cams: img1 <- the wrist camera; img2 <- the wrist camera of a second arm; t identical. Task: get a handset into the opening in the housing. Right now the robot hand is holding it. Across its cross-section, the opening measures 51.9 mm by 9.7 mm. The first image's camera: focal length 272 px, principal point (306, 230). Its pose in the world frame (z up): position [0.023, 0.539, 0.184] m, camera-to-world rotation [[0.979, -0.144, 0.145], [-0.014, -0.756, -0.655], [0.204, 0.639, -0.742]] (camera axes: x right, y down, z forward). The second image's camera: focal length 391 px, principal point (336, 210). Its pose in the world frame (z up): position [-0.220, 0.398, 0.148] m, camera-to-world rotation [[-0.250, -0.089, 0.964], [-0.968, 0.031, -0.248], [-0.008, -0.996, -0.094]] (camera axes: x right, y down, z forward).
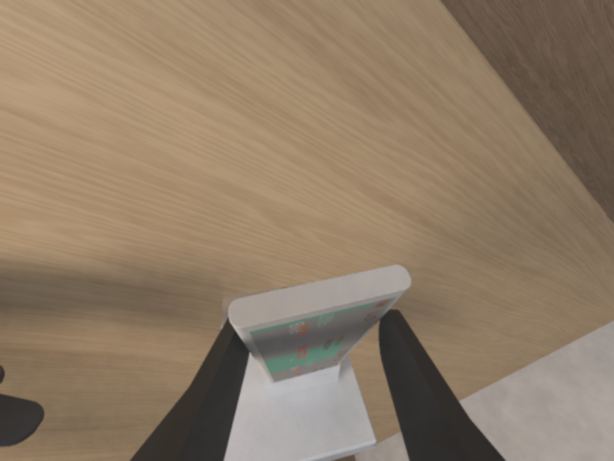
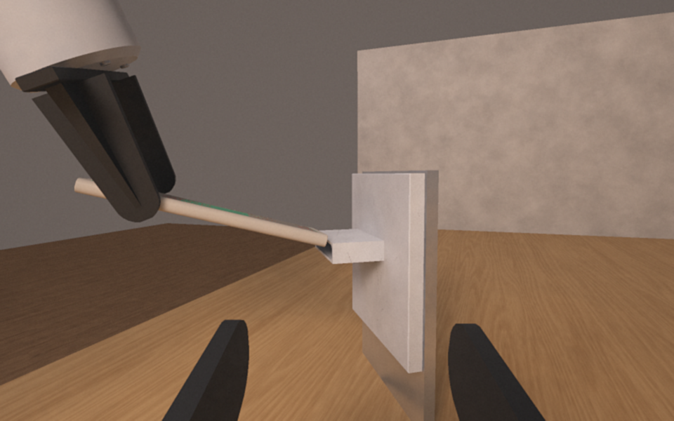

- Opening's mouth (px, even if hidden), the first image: (300, 361)
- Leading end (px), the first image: (304, 368)
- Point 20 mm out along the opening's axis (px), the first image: (299, 348)
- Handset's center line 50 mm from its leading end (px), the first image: (308, 354)
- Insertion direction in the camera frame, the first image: [0.01, 0.76, 0.65]
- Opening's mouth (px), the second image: (323, 245)
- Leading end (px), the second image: (318, 236)
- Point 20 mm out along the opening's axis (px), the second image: (293, 247)
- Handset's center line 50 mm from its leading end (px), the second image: (244, 219)
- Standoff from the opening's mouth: 2.7 mm
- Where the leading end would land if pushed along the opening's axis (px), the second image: (322, 236)
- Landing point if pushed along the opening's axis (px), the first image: (304, 370)

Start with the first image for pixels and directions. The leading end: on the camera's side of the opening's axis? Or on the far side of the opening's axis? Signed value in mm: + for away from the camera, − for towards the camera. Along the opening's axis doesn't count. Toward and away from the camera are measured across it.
-5.7

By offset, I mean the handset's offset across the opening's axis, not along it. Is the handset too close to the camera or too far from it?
Too close

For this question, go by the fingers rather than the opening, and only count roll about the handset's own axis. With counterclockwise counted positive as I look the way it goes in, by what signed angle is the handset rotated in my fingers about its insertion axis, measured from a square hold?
15°

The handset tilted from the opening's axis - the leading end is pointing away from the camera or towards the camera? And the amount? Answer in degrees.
Away, 15°

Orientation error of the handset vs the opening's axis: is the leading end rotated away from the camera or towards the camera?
Away

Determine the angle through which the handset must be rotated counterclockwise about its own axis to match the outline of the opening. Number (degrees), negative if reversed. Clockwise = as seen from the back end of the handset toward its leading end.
-2

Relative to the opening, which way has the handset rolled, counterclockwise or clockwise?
Counterclockwise

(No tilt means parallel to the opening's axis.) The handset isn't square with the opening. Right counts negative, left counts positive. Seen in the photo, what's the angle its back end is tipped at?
-2°
